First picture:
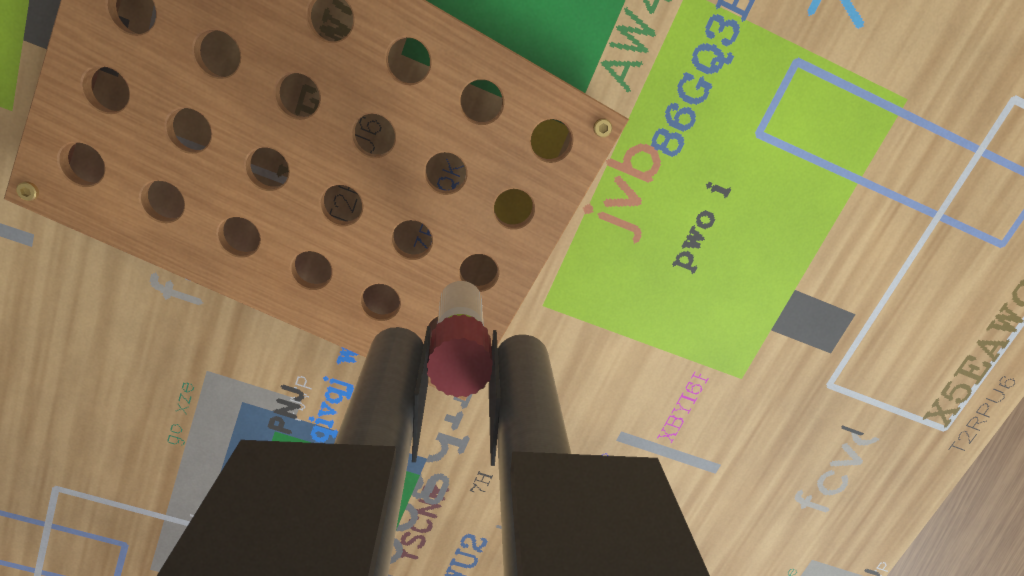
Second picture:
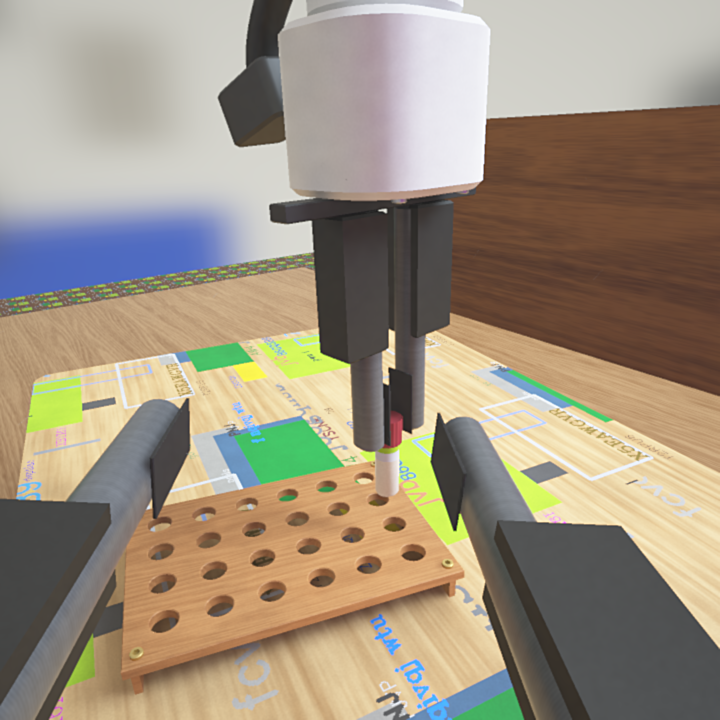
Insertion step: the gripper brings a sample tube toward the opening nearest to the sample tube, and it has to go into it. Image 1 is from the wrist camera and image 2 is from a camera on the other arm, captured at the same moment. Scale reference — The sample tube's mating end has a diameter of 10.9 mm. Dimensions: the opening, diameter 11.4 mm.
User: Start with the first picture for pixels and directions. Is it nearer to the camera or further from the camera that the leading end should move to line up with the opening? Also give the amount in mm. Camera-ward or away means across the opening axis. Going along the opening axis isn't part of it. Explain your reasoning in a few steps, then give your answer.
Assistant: The first picture: leading end at (460,299), opening at (478,272)
The second picture: leading end at (386,490), opening at (393,523)
Let g be the gap along the axis, d the offset away from the first picture's camera, and s the offset to the right in the first picture
s ≈ -4.9 mm
In the first picture it looks 6.8 mm out along the axis: 0.33 g + 0.94 d + 0.04 s = 6.8
In the second picture it looks 14.8 mm out along the axis: 0.79 g - 0.4 d + 0.47 s = 14.8
Solving: g = 21.6 mm, d = -0.1 mm
Final answer: further, 0.1 mm
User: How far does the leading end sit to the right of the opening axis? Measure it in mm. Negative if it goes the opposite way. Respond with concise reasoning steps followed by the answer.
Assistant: Leading end at (460,299), opening at (478,272)
Gap along the axis ≈ 21.7 mm
Pushed straight in, it lands at (462,272)
Its miss has a component of 16.6 px to the left
Scale that way ≈ 3.42 px/mm
Offset = 16.6 / 3.42 = 4.9 mm
Final answer: -4.9
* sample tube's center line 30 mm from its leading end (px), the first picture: (460,349)
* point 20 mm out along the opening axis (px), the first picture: (479,297)
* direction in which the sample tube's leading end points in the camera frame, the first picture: [-0.07, -0.35, 0.93]
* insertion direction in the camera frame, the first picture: [-0.06, -0.35, 0.94]
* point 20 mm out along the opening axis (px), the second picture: (393,489)
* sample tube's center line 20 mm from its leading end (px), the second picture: (387,453)
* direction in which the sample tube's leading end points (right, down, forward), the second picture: [0.02, 0.93, 0.37]
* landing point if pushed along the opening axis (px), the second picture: (387,528)
